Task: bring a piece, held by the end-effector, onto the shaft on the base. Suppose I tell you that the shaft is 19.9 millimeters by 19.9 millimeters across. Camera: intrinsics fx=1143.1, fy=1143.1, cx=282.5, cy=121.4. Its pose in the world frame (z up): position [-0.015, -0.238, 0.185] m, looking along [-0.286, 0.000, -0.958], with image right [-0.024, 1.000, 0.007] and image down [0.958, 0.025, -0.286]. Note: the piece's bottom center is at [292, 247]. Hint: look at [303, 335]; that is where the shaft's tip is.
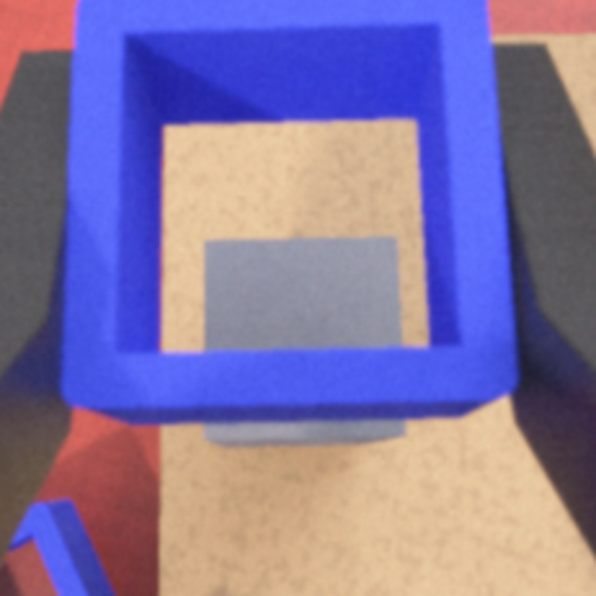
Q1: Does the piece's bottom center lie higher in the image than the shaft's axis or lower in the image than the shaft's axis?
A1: higher

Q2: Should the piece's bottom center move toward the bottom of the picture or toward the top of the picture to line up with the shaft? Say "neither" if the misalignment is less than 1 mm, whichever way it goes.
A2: down

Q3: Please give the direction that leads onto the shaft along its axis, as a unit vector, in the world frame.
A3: [0.00, 0.00, -1.00]

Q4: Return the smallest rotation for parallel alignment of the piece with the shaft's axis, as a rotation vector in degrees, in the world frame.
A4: [-2, 1, 0]

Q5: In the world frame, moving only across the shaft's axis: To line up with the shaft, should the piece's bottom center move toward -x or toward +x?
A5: +x

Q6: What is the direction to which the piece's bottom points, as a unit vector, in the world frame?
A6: [0.02, 0.04, -1.00]

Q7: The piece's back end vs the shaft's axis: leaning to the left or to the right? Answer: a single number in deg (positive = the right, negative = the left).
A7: -2

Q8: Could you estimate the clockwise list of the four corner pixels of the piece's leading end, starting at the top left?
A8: [126, 91], [451, 82], [474, 419], [118, 426]

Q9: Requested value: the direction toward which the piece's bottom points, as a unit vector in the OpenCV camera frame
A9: [0.03, 0.31, 0.95]

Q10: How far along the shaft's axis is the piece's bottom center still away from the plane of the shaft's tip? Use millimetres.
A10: Can't tell exactly when looking along the axis: about 21 to 34 mm. A side view would help.

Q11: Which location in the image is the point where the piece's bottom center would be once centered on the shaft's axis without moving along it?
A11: [310, 303]

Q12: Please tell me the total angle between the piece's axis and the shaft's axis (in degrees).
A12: 2
